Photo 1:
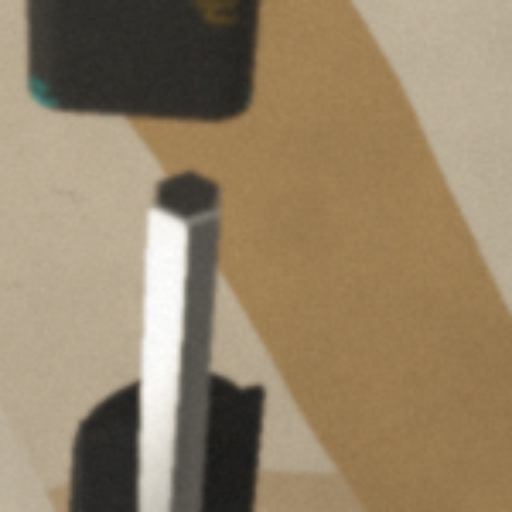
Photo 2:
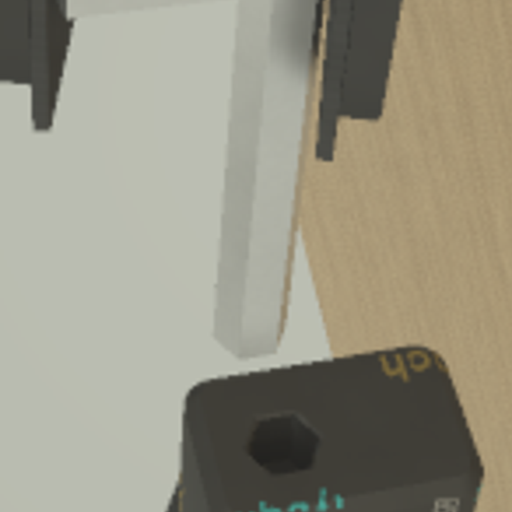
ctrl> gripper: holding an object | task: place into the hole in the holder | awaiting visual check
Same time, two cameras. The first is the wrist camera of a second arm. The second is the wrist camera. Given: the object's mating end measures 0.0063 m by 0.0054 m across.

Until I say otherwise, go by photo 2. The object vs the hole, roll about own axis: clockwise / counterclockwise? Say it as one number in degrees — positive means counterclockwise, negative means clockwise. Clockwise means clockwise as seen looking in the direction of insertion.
0
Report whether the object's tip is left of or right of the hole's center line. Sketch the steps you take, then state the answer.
Leading end at (249, 333), hole at (283, 442)
Gap along the axis ≈ 11.0 mm
Pushed straight in, it lands at (241, 407)
Its miss has a component of 45.2 px left
Scale that way ≈ 11.55 px/mm
Offset = 45.2 / 11.55 = 3.9 mm
Answer: left
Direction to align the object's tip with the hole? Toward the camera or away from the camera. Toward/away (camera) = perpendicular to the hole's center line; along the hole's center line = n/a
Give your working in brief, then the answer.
Photo 2: leading end at (249, 333), hole at (283, 442)
Photo 1: leading end at (187, 194), hole at (139, 62)
Let g be the gap along the axis, d the offset away from photo 2's camera, and s the offset to the right in photo 2
s ≈ -3.9 mm
In photo 2 it looks 8.5 mm out along the axis: 0.55 g + 0.84 d + 0.02 s = 8.5
In photo 1 it looks 10.2 mm out along the axis: 0.75 g - 0.17 d - 0.64 s = 10.2
Solving: g = 11.0 mm, d = 3.0 mm
Answer: toward
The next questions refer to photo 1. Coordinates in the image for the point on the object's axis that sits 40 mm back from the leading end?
(170, 506)
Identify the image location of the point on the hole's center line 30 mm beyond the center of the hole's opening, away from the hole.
(131, 327)
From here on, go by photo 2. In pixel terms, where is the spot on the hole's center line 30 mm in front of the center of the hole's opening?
(311, 221)
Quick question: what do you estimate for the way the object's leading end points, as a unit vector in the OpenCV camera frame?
[-0.11, 0.68, 0.73]
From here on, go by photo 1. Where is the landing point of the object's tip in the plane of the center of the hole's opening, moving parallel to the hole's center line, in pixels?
(193, 90)
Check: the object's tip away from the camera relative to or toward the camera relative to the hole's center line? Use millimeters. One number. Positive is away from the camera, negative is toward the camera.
-2.9
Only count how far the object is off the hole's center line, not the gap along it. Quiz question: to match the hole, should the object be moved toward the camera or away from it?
Away from it
